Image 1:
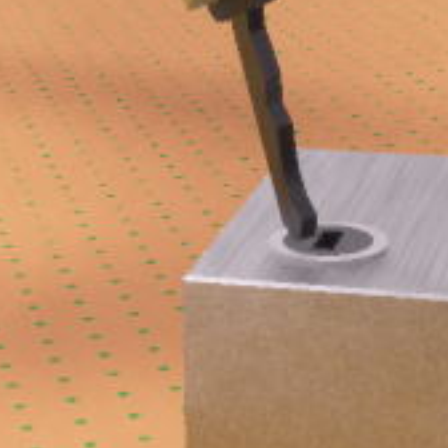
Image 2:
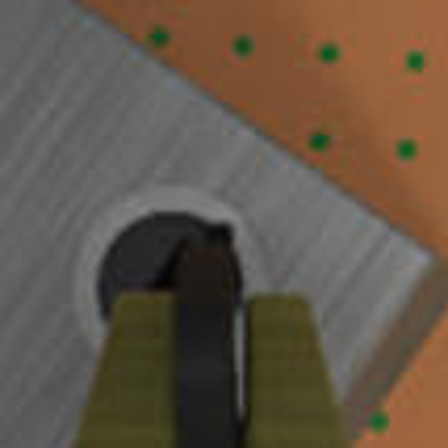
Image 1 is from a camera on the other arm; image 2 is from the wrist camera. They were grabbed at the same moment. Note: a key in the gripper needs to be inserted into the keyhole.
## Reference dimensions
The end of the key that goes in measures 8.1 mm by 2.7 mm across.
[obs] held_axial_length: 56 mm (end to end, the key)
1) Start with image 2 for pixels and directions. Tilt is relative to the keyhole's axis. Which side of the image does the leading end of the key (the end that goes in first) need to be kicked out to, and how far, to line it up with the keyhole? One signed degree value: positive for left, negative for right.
-9°
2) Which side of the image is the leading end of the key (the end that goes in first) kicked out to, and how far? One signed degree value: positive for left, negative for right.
9°
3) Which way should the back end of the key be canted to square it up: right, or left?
It should be canted left.
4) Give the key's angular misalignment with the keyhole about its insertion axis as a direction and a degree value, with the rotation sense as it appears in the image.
anticlockwise 37 deg
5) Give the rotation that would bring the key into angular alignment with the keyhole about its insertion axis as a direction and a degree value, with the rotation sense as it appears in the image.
clockwise 37 deg
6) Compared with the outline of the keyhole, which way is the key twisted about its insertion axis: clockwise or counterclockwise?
It's twisted counterclockwise.
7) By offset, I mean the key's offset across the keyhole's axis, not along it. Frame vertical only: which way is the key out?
Toward the top
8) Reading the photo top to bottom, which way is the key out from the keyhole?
Toward the top
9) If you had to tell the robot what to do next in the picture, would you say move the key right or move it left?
I'd say move it left.
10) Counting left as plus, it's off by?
-5 mm
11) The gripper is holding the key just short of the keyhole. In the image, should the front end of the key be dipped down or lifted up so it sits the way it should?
down
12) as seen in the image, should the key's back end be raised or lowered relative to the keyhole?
it should be raised.
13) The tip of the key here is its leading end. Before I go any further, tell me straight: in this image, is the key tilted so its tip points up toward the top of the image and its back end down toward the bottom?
Yes
